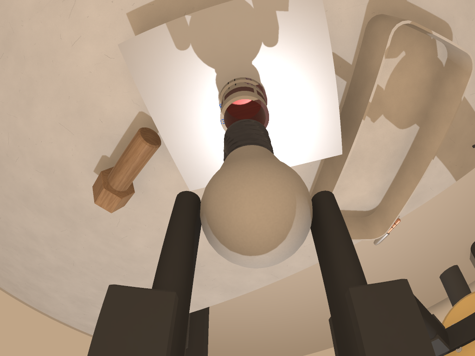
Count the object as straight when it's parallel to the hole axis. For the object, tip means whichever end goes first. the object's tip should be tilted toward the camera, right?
no
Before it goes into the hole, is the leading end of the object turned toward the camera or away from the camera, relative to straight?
toward
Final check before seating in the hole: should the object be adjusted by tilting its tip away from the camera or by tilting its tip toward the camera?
It should be adjusted by tilting its tip 3° away from the camera.
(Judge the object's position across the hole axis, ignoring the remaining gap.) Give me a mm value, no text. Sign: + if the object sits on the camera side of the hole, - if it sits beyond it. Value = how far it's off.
-1
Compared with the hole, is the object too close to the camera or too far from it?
Too far
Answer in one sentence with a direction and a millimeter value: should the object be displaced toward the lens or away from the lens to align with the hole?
It should be displaced 1 mm toward the lens.
